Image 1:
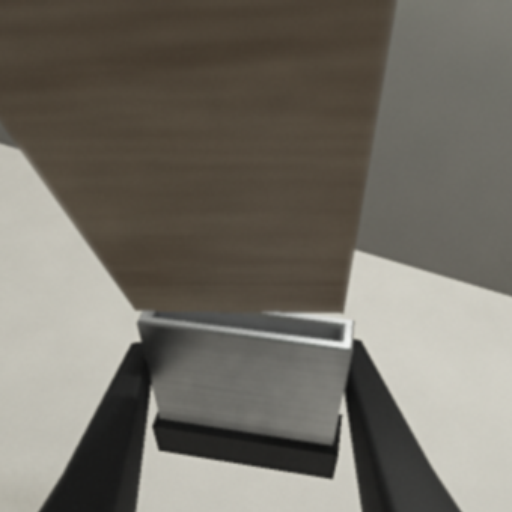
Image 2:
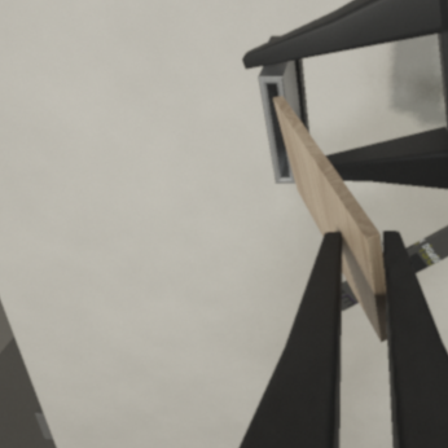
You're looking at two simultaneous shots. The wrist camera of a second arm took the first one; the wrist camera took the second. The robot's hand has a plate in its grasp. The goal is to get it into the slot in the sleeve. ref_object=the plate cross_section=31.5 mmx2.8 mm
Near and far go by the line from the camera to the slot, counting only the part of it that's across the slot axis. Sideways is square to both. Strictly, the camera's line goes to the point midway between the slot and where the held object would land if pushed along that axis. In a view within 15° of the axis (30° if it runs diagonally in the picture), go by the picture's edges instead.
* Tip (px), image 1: (238, 304)
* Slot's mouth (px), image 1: (245, 320)
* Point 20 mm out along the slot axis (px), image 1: (243, 216)
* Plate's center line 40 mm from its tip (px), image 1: (175, 74)
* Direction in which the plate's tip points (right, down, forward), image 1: [0.09, 0.34, 0.94]
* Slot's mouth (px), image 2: (278, 135)
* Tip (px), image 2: (290, 146)
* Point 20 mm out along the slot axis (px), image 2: (269, 166)
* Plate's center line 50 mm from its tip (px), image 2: (349, 242)
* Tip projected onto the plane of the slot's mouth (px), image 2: (293, 135)
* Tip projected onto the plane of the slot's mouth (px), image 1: (239, 339)
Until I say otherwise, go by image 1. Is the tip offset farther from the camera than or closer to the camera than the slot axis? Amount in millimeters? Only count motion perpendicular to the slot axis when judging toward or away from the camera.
Closer, 4.4 mm
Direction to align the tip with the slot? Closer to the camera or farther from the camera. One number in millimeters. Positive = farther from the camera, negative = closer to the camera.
4.4
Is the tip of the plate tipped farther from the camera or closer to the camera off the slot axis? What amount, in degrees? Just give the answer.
Farther, 21 degrees
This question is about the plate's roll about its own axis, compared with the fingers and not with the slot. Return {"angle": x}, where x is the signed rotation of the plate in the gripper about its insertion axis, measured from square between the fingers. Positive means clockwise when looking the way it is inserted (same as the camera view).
{"angle": -6}
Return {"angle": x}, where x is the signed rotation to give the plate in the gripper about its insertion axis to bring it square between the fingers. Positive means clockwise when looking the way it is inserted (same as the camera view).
{"angle": 6}
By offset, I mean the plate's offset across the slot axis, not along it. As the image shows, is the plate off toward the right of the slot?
No
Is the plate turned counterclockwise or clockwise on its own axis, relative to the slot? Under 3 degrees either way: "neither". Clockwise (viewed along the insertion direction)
Counterclockwise
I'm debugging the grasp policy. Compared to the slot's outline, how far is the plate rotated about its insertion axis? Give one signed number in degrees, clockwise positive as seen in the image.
-6°
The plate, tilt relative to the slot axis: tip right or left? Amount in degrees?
Right, 6 degrees
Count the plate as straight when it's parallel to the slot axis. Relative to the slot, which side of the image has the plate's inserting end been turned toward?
Right
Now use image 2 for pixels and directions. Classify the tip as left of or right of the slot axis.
Right
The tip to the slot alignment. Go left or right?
Left
